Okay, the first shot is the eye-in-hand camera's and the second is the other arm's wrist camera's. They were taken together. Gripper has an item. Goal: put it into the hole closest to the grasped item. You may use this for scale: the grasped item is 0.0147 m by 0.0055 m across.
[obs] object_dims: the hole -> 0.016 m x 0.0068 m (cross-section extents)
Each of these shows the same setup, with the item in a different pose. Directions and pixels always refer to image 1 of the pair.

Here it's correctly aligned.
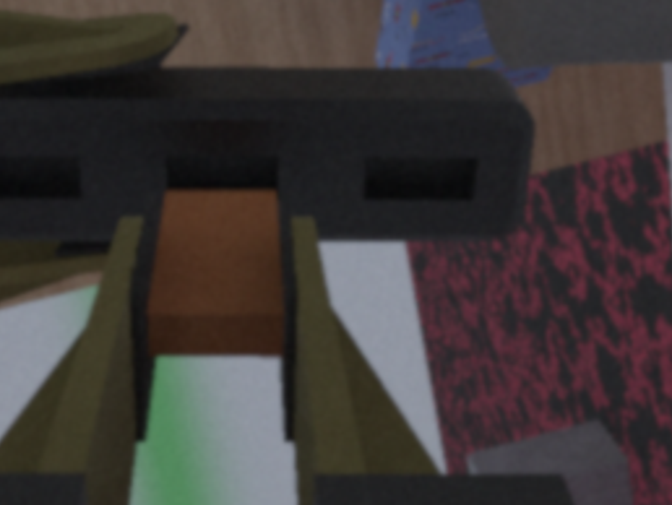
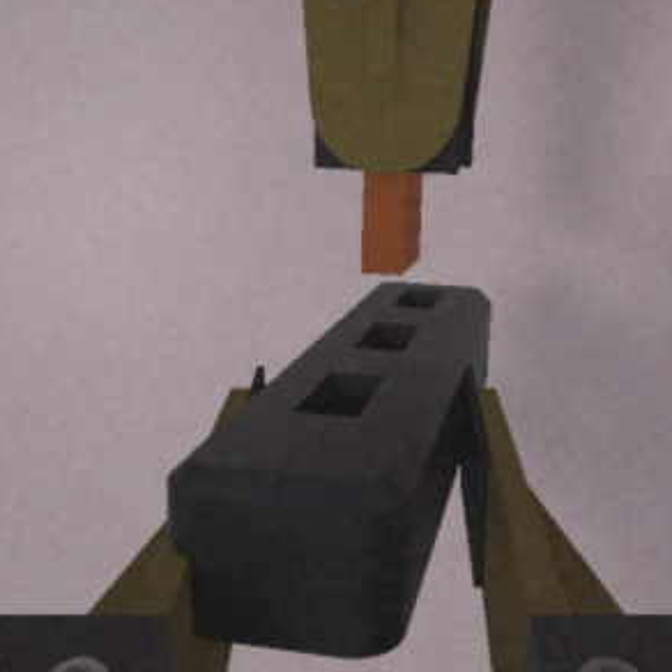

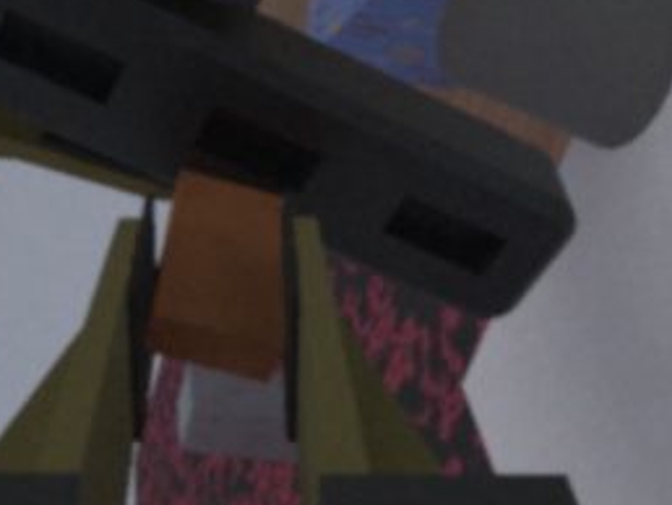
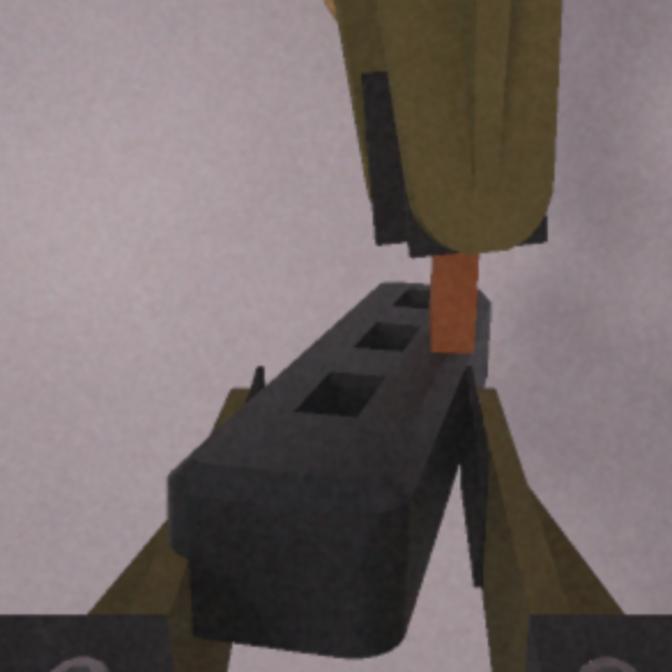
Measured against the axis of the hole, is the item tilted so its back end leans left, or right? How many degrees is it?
0°

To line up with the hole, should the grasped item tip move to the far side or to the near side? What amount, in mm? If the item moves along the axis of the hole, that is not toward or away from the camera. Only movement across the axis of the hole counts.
near side, 8.0 mm

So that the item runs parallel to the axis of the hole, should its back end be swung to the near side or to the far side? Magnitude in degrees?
0°

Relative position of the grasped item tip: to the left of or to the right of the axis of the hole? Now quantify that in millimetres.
left, 3.1 mm

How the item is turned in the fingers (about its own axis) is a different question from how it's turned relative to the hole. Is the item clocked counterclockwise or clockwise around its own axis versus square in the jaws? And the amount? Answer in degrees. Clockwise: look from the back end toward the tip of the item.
clockwise, 16°
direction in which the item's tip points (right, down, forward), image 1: [0.05, -0.51, 0.86]

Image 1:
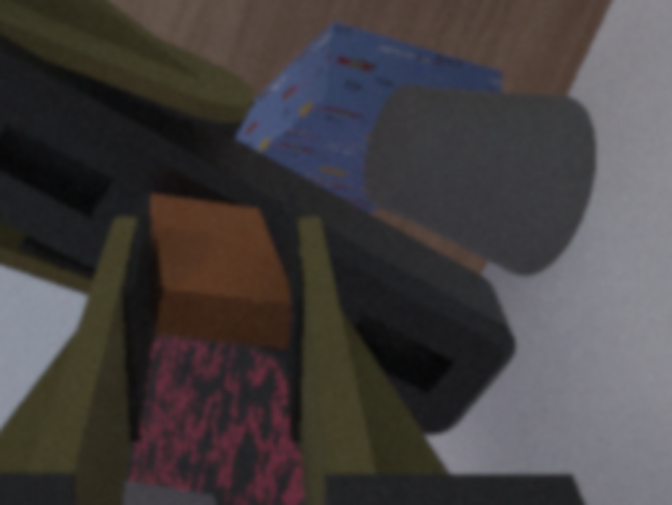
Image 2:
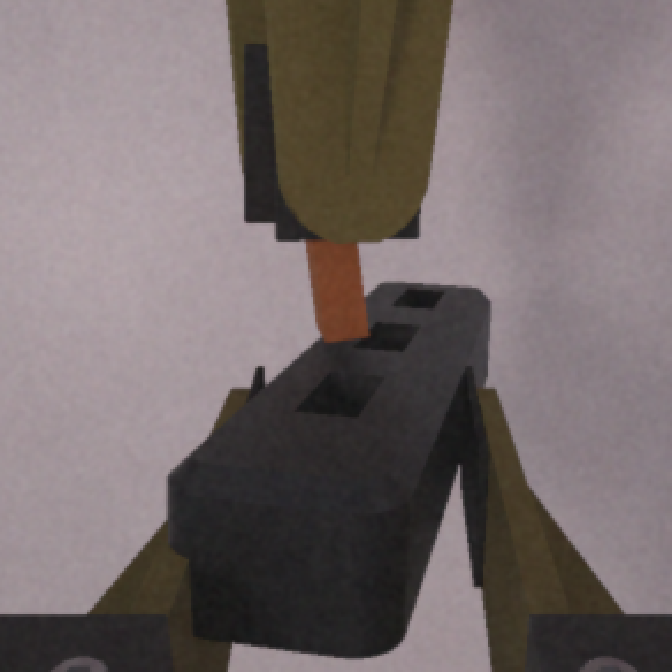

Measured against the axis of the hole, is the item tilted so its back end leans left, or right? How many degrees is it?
right, 7°

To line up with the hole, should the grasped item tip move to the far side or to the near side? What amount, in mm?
far side, 8.0 mm

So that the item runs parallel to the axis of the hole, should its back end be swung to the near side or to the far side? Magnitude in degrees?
far side, 7°

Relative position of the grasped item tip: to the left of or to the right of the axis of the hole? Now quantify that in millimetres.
left, 4.2 mm

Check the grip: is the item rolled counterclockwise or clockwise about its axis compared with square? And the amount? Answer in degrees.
clockwise, 11°
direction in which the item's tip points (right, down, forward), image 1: [-0.12, -0.31, 0.94]
